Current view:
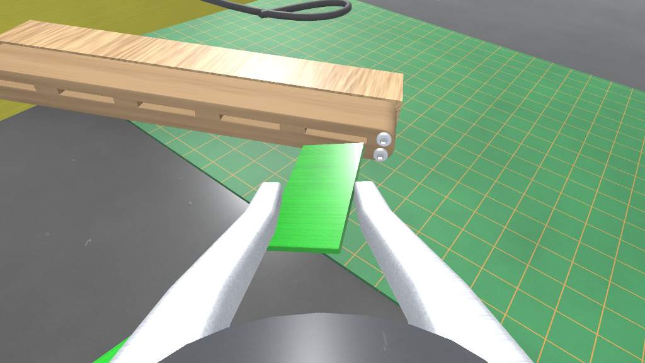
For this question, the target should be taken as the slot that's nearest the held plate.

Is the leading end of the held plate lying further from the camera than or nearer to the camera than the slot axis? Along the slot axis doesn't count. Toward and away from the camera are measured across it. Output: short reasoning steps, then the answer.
Tip at (333, 146), slot at (335, 136)
Gap along the axis ≈ 4.7 mm
Pushed straight in, it lands at (335, 140)
Its miss has a component of 4.3 px further from the camera
Scale that way ≈ 1.74 px/mm
Offset = 4.3 / 1.74 = 2.5 mm
So: further
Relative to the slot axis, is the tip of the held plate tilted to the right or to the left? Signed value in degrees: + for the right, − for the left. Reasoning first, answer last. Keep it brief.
Tip at (333, 146)
50 mm back along its center line: (306, 229)
If it were straight, that would be at (313, 227)
The difference has a component of 6.2 px to the left
At about 2.72 px/mm, that's 6.2 / 2.72 = 2.3 mm
Its rear end leans asin(2.3 / 50) = 3° that way, so its tip points to the right
So: 3
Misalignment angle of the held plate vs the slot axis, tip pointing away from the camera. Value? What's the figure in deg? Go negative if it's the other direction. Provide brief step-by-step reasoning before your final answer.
If it were straight, the held plate would be seen about 37° from end-on
It's seen about 40° from end-on
Its rear end leans 40 - 37 = 3° further from the camera, so its tip points nearer to the camera
So: -3
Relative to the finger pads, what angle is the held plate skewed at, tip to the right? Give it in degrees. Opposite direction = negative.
14
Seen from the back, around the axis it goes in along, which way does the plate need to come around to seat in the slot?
Clockwise
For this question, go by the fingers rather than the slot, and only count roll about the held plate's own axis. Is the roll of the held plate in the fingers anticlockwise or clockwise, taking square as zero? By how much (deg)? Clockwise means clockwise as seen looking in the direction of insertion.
anticlockwise, 13 degrees
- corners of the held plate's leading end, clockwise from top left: (303, 145), (363, 142), (364, 147), (305, 149)
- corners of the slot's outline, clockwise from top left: (305, 128), (367, 138), (366, 144), (304, 134)
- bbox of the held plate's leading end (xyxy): [303, 142, 364, 149]
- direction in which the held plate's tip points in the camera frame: [0.22, -0.68, 0.70]
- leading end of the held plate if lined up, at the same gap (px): (334, 142)
